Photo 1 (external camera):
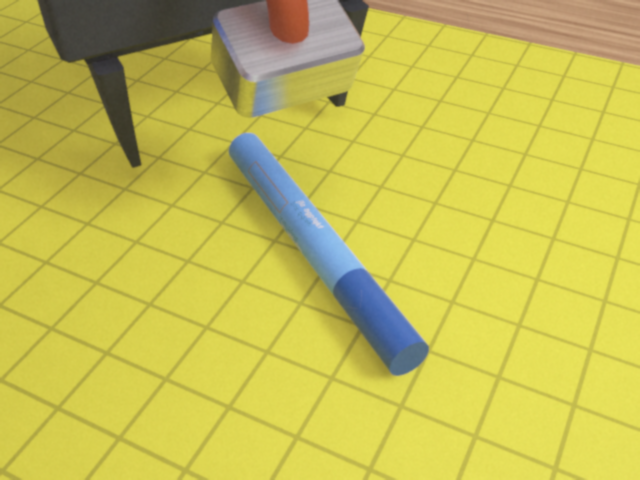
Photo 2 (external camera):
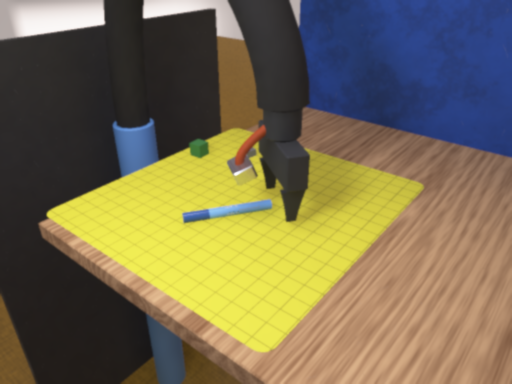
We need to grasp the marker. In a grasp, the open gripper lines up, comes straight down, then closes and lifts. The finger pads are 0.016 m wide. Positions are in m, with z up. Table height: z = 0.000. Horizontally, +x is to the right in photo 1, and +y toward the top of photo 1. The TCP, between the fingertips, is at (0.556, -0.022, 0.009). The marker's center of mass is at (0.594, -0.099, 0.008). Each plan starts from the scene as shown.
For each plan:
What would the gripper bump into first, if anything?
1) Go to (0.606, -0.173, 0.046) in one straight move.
Nothing
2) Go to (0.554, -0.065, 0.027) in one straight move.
Nothing
